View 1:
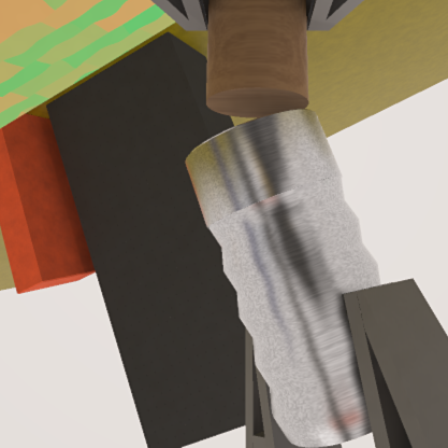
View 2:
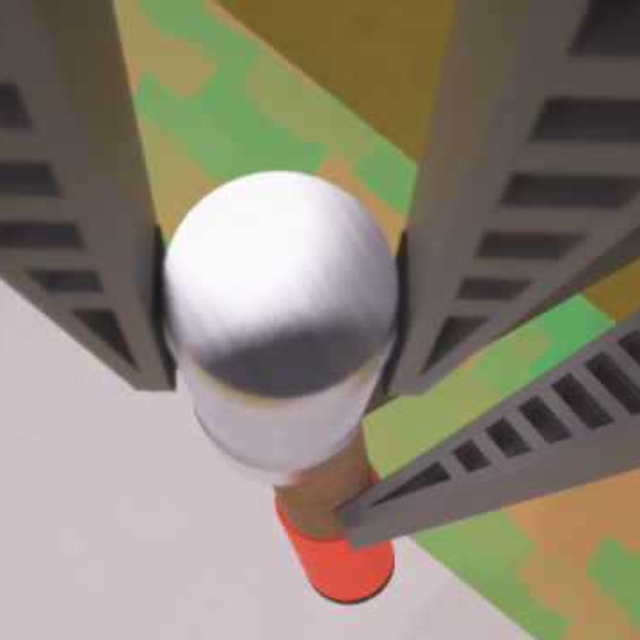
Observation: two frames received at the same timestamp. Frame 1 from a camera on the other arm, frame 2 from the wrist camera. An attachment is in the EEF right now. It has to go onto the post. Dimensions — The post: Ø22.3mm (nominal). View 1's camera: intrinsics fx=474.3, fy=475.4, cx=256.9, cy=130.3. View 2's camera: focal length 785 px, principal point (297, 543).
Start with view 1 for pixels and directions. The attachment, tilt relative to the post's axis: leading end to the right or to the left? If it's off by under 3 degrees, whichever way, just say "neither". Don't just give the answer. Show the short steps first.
Leading end at (251, 139)
50 mm back along its center line: (340, 373)
If it were straight, that would be at (250, 390)
The difference has a component of 89.9 px to the right
At about 5.13 px/mm, that's 89.9 / 5.13 = 17.5 mm
Its back end leans asin(17.5 / 50) = 20° that way, so its leading end points to the left
Final answer: left

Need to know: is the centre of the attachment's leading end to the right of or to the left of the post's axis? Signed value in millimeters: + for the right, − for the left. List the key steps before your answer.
Leading end at (251, 139), post at (257, 104)
Gap along the axis ≈ 7.0 mm
Pushed straight on, it lands at (251, 108)
Its miss has a component of 6.0 px to the left
Scale that way ≈ 4.54 px/mm
Offset = 6.0 / 4.54 = 1.3 mm
Final answer: -1.3

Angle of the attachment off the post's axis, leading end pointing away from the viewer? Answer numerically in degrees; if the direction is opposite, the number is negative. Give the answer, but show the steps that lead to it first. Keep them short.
If it were straight, the attachment would be seen about 77° from end-on
It's seen about 77° from end-on
Its back end leans 77 - 77 = 0°
Final answer: 0

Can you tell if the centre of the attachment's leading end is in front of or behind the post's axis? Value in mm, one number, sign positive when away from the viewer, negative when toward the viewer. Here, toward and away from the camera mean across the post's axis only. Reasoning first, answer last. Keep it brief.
View 1: leading end at (251, 139), post at (257, 104)
View 2: leading end at (279, 406), post at (303, 421)
Let g be the gap along the axis, d the offset away from view 1's camera, and s the offset to the right in view 1
s ≈ -1.3 mm
In view 1 it looks 7.6 mm out along the axis: 0.96 g + 0.3 d = 7.6
In view 2 it looks -3.4 mm across the axis (right is positive): -0.97 d + 0.25 s = -3.4
Solving: g = 6.9 mm, d = 3.2 mm
Final answer: 3.2

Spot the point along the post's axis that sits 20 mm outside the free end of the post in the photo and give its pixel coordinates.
(257, 197)

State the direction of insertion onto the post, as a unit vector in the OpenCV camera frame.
[0.00, -0.97, 0.24]

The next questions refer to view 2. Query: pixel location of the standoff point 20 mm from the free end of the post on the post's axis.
(284, 362)

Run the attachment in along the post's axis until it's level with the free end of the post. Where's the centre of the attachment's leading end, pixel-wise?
(286, 424)
